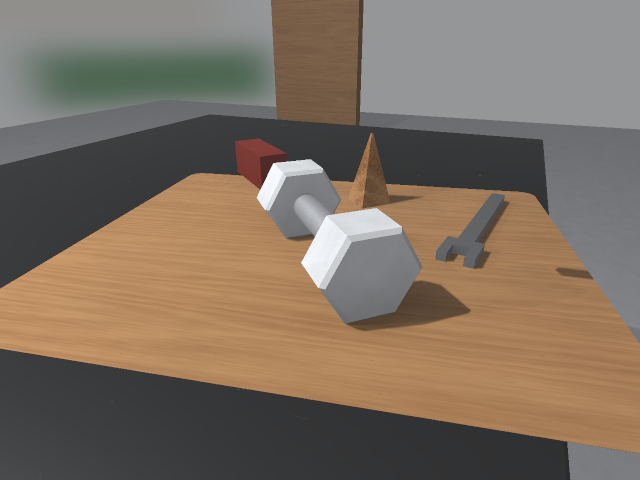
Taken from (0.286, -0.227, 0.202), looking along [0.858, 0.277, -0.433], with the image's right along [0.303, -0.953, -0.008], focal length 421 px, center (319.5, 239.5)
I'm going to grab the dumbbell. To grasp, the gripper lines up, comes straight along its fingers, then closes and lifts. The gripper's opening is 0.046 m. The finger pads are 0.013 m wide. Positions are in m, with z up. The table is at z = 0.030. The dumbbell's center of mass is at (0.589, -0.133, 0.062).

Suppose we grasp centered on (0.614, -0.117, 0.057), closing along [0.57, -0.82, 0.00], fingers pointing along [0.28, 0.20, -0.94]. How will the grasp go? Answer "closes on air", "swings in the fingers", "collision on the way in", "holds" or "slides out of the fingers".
swings in the fingers
